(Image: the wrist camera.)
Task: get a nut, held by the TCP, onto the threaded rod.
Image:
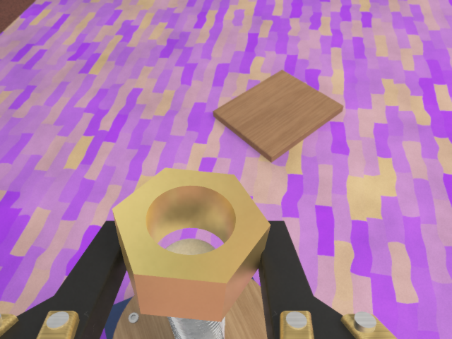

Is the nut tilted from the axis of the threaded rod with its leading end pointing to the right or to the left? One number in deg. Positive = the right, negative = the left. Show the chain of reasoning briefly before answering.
Leading end at (190, 259)
20 mm back along its center line: (191, 217)
If it were straight, that would be at (185, 225)
The difference has a component of 7.7 px to the right
At about 3.65 px/mm, that's 7.7 / 3.65 = 2.1 mm
Its tail end leans asin(2.1 / 20) = 6° that way, so its leading end points to the left
=> -6
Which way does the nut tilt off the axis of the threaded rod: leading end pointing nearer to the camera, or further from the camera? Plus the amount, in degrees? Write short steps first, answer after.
If it were straight, the nut would be seen about 27° from end-on
It's seen about 34° from end-on
Its tail end leans 34 - 27 = 7° further from the camera, so its leading end points nearer to the camera
=> Nearer, 7°
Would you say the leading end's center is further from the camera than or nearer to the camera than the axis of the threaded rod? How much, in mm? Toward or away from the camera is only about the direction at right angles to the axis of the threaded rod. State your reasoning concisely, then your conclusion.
Leading end at (190, 259), threaded rod at (188, 268)
Gap along the axis ≈ 6.1 mm
Pushed straight on, it lands at (192, 267)
Its miss has a component of 0.1 px further from the camera
Scale that way ≈ 2.82 px/mm
Offset = 0.1 / 2.82 = 0.0 mm
=> 0.0 mm
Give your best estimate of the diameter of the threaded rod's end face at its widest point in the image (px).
67 px
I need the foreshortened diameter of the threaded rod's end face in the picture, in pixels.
61 px
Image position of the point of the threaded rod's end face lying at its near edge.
(194, 300)
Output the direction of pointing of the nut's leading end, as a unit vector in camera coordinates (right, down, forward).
[-0.08, 0.74, 0.66]
